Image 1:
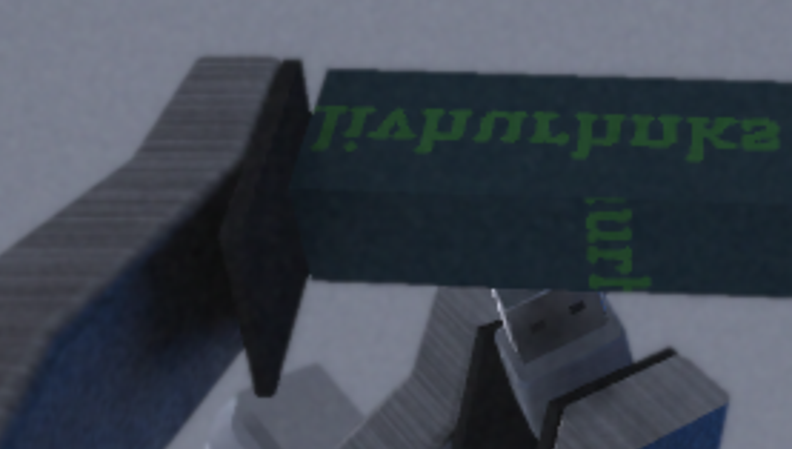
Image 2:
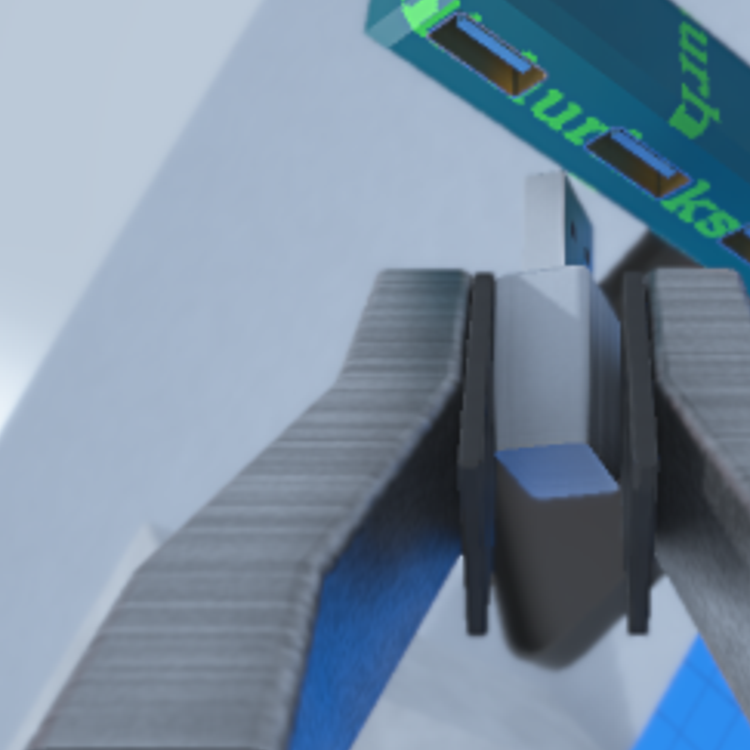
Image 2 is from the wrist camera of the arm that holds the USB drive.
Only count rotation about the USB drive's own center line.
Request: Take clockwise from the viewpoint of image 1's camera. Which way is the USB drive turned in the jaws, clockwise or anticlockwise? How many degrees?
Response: Clockwise, 16°

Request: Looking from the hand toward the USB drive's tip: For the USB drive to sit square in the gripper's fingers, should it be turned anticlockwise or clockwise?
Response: Clockwise

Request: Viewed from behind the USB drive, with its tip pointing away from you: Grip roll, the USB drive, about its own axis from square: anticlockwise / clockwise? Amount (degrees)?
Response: Anticlockwise, 16°

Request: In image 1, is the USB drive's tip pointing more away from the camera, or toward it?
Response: Toward
